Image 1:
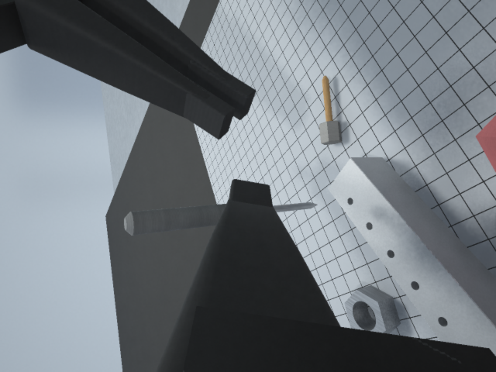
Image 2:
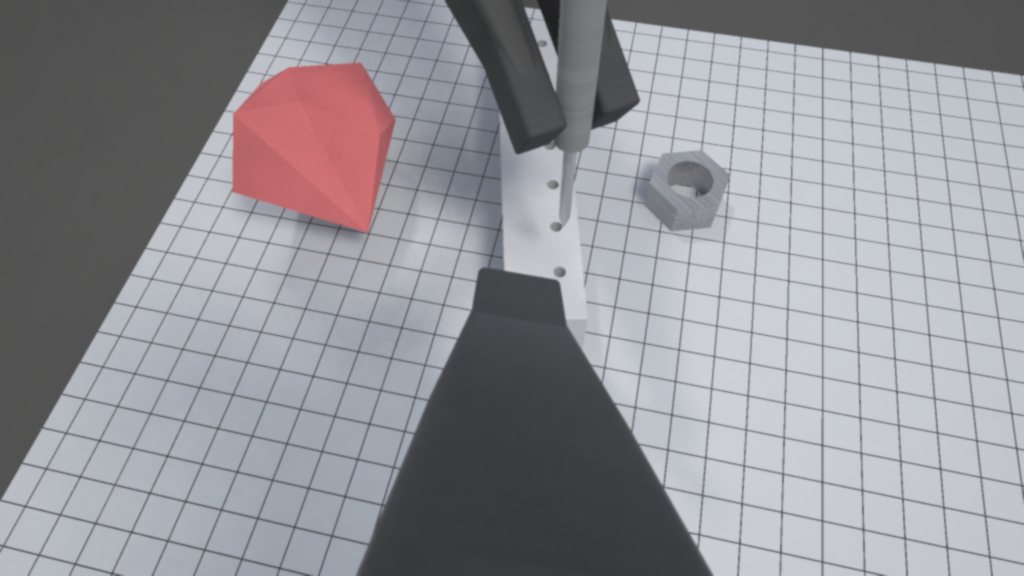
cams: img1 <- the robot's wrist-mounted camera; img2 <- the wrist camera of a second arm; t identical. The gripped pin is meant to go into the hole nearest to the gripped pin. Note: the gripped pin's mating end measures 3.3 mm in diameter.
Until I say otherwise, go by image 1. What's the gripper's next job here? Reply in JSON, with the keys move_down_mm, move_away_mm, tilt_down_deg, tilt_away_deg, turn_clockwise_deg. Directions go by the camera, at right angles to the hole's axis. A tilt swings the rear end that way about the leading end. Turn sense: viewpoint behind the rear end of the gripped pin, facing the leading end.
{"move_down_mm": 0.0, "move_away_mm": 0.1, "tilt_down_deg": 0, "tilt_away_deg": 0, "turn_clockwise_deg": 0}
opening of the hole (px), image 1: [350, 201]
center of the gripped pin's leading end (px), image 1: [317, 204]
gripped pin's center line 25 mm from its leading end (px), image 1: [277, 208]
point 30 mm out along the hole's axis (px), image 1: [308, 205]
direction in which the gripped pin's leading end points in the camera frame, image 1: [0.85, -0.05, 0.52]
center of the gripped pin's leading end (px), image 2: [563, 226]
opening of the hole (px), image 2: [559, 272]
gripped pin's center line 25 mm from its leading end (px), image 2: [568, 168]
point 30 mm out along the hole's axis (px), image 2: [565, 214]
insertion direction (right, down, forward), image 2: [0.01, 0.50, 0.86]
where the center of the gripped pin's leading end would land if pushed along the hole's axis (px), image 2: [559, 271]
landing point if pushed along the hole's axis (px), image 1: [350, 201]

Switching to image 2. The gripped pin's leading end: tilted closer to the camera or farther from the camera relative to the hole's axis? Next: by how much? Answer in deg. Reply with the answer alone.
0.0°
